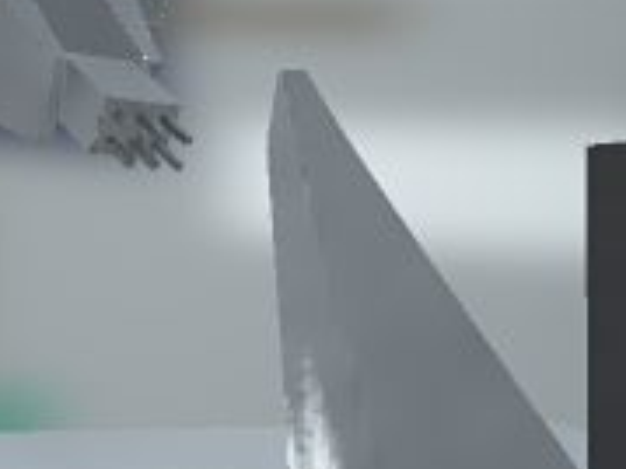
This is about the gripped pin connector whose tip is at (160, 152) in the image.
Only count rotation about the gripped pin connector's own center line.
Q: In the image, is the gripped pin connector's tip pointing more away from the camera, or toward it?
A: Toward
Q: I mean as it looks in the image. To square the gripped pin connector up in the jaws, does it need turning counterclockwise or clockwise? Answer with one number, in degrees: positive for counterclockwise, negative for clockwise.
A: 4.9
